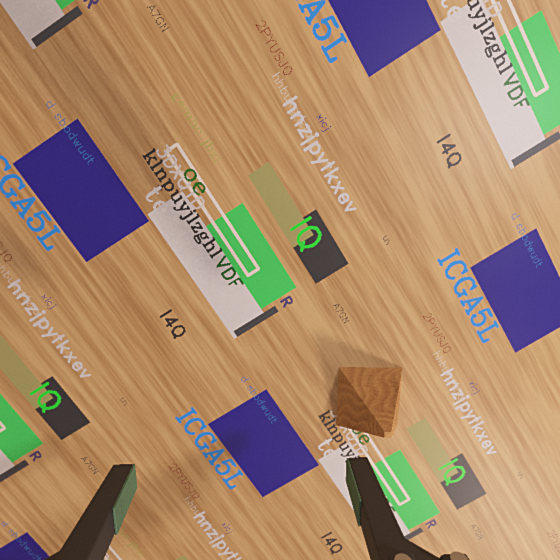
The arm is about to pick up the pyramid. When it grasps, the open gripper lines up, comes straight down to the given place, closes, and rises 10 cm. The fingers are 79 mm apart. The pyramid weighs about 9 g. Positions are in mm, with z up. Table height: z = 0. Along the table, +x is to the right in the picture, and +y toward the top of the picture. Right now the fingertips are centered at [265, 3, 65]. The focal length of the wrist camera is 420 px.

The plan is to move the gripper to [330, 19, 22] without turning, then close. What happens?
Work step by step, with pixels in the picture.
Open fingertips: [299, 382] and [464, 378]
Their height above the table: 22 mm
Way in: clear.
Between the pads: nothing. They close 7 mm to the side of it.
Answer: The fingers miss it, and close on air.

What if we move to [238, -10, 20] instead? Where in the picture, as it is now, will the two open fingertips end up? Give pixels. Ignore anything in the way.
[108, 438] and [272, 433]

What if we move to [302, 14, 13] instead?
[241, 384] and [400, 380]

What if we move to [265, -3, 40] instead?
[154, 449] and [334, 444]

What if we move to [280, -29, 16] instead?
[198, 465] and [353, 461]
